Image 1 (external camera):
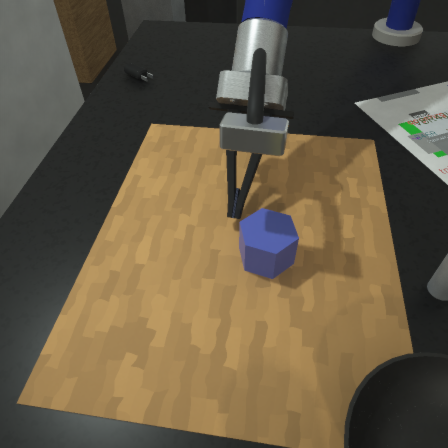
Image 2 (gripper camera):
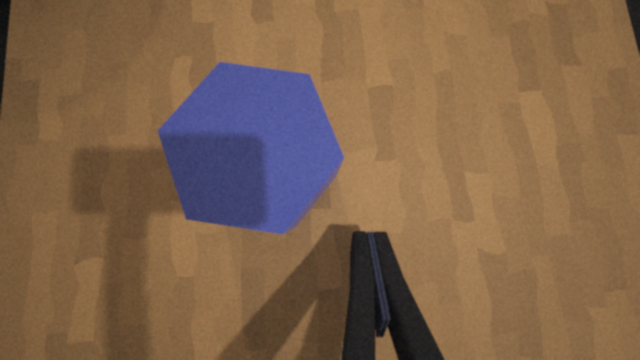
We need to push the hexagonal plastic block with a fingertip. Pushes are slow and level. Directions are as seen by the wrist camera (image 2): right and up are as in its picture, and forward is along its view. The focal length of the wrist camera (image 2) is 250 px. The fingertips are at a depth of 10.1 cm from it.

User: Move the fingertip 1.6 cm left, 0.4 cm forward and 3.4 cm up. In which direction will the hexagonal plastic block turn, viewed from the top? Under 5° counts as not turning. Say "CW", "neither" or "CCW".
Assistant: CCW
